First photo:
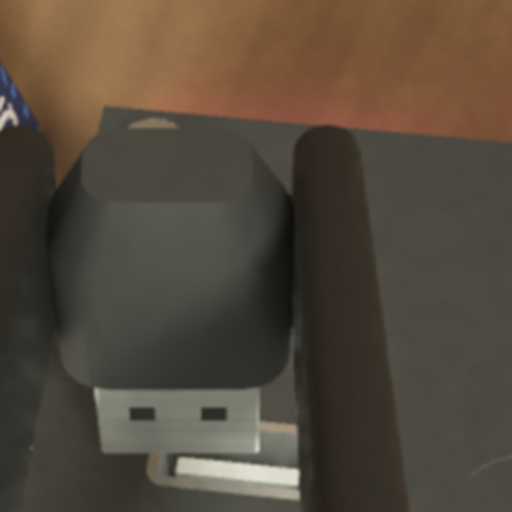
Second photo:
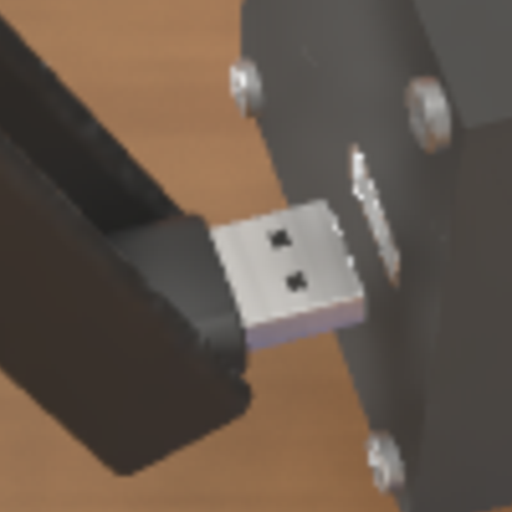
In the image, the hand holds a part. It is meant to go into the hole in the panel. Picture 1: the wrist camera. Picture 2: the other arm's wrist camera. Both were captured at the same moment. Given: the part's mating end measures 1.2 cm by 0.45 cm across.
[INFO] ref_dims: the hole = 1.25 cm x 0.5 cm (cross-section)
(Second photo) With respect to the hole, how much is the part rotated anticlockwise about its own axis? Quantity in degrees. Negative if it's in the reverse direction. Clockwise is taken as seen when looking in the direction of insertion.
7
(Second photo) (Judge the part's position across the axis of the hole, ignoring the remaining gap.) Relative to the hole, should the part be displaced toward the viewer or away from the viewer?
Away from the viewer
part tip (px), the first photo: [181, 429]
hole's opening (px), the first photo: [238, 456]
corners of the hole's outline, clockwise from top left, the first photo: [165, 420], [320, 436], [314, 492], [156, 475]
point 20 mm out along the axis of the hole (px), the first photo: [236, 311]
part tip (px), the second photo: [346, 259]
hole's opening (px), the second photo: [374, 214]
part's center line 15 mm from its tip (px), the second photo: [193, 299]
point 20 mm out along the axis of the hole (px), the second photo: [173, 265]
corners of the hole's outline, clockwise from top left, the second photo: [355, 147], [396, 255], [393, 282], [352, 175]
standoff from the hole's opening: 4 mm
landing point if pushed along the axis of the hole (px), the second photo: [389, 248]
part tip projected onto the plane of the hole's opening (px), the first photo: [182, 457]
